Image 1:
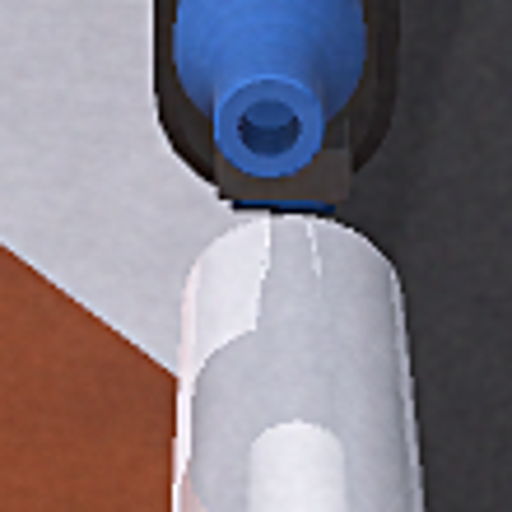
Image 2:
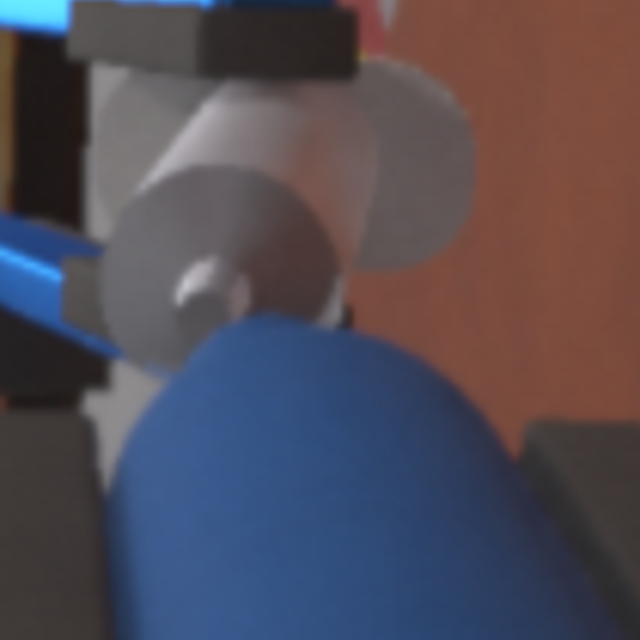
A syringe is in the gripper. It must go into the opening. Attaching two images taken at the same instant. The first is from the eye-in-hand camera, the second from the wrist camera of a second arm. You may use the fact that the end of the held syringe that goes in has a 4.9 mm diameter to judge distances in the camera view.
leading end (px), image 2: (203, 317)
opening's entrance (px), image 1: (269, 128)
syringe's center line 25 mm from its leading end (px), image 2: (238, 249)
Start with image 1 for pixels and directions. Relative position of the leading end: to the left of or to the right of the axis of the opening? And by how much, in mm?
1.8 mm right
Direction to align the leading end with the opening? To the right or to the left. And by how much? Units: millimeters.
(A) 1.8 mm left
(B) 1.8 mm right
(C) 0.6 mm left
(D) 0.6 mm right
A
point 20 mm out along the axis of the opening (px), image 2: (243, 327)
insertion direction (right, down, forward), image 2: [0.01, 0.00, -1.00]
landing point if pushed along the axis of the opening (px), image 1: (287, 110)
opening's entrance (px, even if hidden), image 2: (269, 408)
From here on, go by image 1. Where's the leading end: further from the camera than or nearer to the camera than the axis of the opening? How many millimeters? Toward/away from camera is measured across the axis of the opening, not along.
1.9 mm nearer
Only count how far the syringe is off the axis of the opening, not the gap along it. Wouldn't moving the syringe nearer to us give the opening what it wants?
No
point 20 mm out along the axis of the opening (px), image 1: (268, 206)
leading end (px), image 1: (290, 233)
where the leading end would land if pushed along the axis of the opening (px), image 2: (235, 438)
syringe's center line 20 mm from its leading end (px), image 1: (294, 376)
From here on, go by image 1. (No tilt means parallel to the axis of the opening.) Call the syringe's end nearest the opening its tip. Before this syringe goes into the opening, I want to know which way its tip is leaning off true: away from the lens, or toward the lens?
Toward the lens
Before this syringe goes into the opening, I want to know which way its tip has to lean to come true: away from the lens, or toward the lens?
Away from the lens
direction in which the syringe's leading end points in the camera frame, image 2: [-0.16, -0.01, -0.99]
